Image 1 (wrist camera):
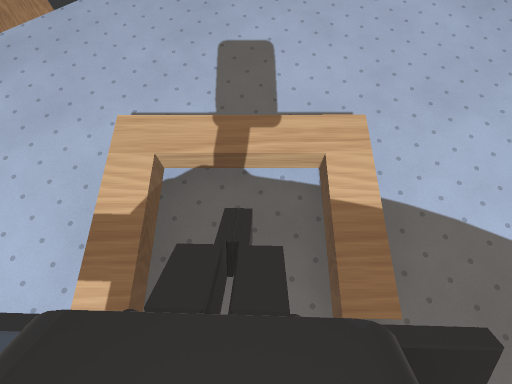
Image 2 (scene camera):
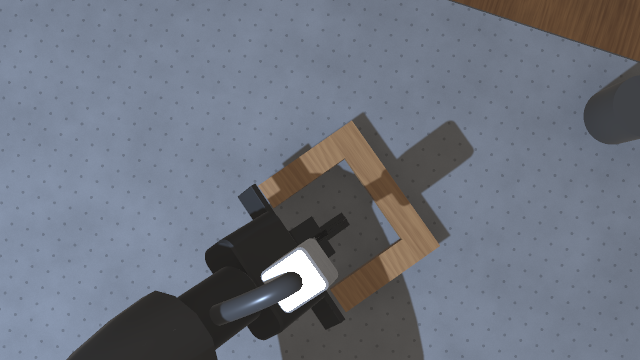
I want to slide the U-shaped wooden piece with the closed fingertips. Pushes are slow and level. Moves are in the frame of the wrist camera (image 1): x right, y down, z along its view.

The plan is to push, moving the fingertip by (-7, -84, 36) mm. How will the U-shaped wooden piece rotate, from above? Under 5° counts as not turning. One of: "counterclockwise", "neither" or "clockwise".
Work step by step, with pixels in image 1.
The push goes from (239, 223) to (230, 71).
In image 1, it goes mostly up.
The center of mass is at (239, 186).
The push's line passes through the center of mass.
Pushing up, through the center of mass, slides it with almost no turn.
Answer: neither

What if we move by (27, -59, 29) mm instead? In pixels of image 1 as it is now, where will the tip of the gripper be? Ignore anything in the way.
(290, 111)

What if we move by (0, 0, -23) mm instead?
(235, 230)
